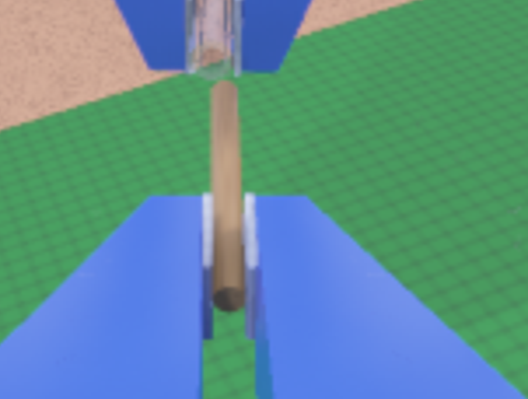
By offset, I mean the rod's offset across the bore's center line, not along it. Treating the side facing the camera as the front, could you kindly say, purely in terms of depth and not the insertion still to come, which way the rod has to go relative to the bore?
Toward the front
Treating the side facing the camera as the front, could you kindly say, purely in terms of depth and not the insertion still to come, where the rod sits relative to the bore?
Behind it
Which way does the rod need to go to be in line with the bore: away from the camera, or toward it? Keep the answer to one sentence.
It needs to go toward the camera.
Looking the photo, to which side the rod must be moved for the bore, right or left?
Left
